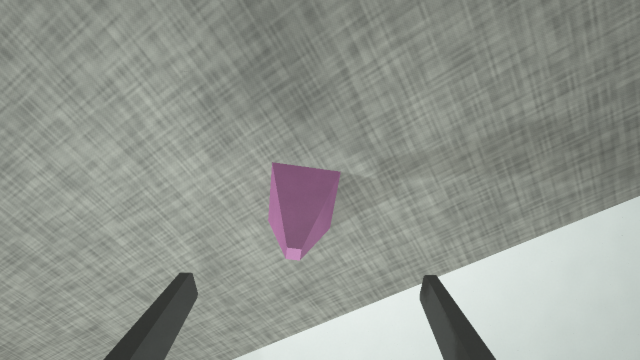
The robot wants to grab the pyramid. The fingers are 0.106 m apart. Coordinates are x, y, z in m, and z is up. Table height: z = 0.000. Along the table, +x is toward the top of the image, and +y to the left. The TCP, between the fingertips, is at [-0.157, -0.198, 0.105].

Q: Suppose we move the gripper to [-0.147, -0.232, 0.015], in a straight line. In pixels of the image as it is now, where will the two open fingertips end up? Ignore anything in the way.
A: [289, 184] and [424, 185]

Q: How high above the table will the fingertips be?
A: 0.015 m

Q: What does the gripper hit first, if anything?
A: The pyramid
